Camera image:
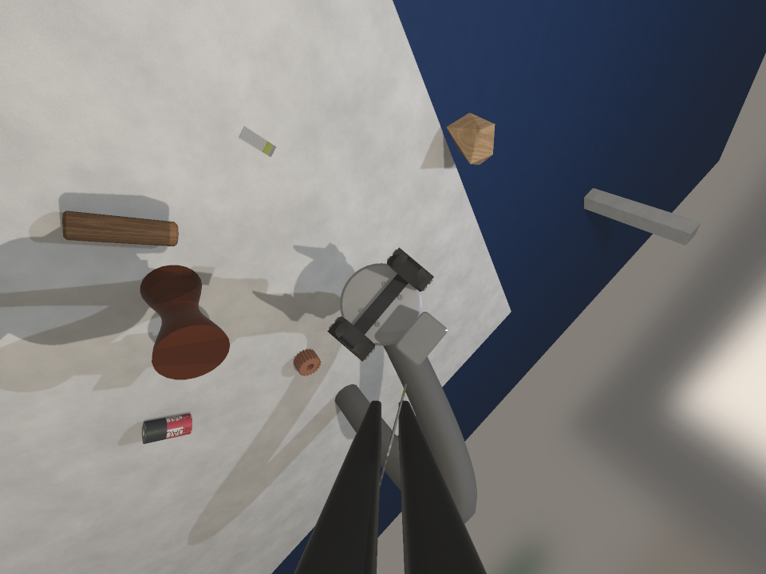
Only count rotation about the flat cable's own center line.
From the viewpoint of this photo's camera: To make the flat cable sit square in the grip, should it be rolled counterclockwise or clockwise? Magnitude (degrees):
Counterclockwise, 15 degrees
